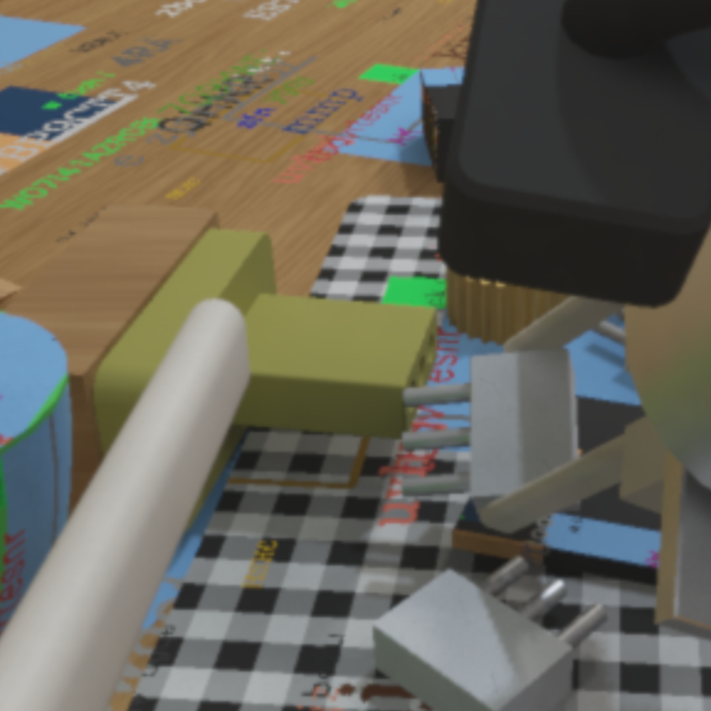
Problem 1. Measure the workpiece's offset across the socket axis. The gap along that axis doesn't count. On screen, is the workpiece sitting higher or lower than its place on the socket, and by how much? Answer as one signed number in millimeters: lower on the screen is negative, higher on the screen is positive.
-18.2 mm

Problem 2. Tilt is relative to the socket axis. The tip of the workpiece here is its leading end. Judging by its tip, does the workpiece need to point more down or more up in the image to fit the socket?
up

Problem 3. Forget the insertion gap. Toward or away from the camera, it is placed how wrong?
Too much toward the camera

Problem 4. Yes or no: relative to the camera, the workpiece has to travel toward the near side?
No

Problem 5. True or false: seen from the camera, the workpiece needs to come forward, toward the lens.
False
